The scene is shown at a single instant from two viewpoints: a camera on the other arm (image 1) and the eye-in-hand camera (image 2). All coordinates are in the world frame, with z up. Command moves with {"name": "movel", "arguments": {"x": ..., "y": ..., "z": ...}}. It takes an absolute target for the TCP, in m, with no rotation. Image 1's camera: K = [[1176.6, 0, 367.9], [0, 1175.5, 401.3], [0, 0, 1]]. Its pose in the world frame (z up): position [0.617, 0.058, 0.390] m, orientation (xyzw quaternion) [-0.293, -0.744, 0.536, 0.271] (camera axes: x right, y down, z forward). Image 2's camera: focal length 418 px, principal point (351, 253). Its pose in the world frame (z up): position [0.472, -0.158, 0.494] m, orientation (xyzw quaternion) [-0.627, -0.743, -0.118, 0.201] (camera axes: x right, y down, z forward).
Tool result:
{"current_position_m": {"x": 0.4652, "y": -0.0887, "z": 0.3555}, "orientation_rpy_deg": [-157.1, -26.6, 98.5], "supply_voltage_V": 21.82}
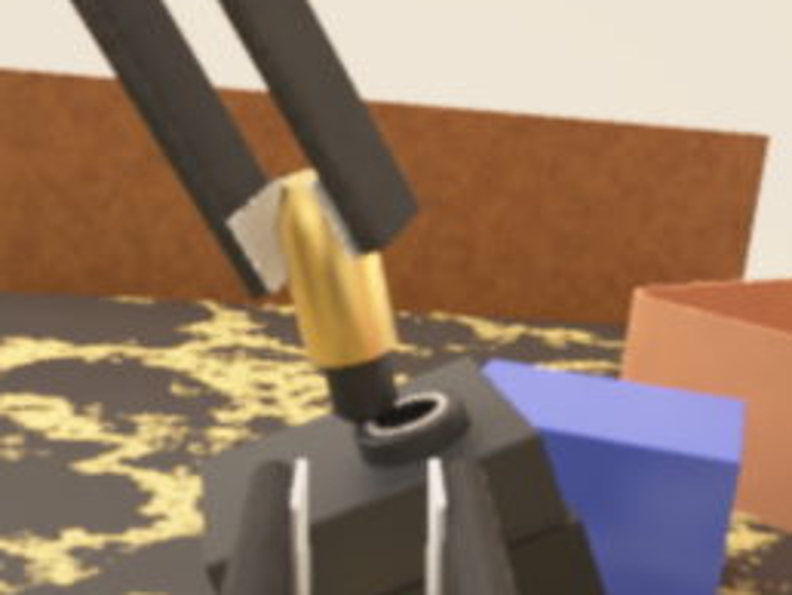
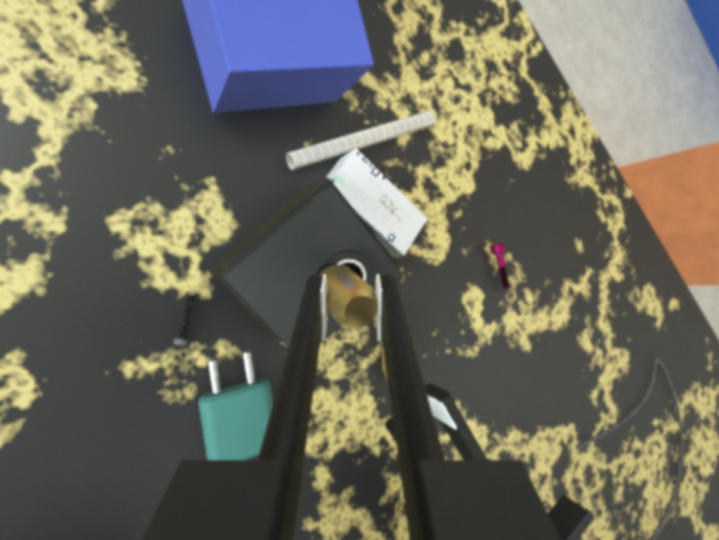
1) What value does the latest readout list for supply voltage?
21.82 V
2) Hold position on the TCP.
{"name": "movel", "arguments": {"x": 0.4652, "y": -0.0887, "z": 0.3555}}
